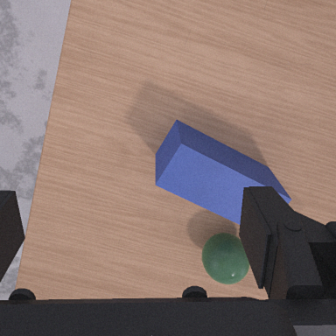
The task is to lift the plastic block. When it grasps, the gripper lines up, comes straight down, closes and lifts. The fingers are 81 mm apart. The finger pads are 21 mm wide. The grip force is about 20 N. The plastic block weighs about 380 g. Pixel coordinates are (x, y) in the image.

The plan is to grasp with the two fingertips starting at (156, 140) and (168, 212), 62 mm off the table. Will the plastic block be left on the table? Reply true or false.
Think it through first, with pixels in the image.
Way in: clear.
The fingers overlap it by 3 mm from their tips.
They meet a corner or a slope.
That's too steep for friction to hold.
Answer: true
